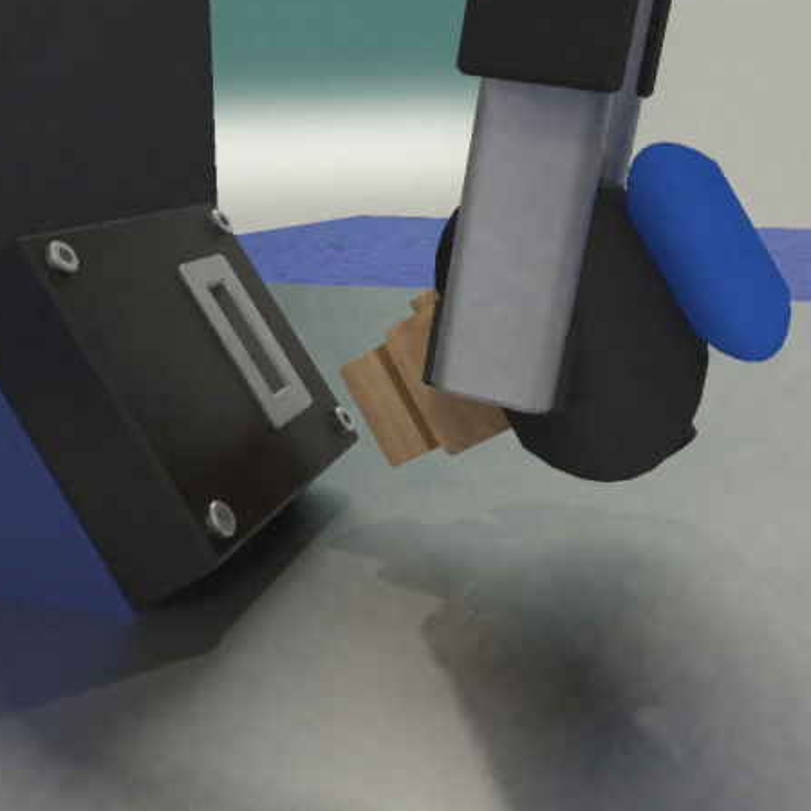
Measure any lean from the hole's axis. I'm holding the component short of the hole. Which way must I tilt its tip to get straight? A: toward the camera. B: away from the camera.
B

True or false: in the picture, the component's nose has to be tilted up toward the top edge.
False

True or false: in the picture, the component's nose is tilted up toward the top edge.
True

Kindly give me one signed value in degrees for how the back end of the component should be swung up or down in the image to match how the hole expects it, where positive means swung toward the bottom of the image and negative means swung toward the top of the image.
-3°

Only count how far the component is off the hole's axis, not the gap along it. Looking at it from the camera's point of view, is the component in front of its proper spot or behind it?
behind

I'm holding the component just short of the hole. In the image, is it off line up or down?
down

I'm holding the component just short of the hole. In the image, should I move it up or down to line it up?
up
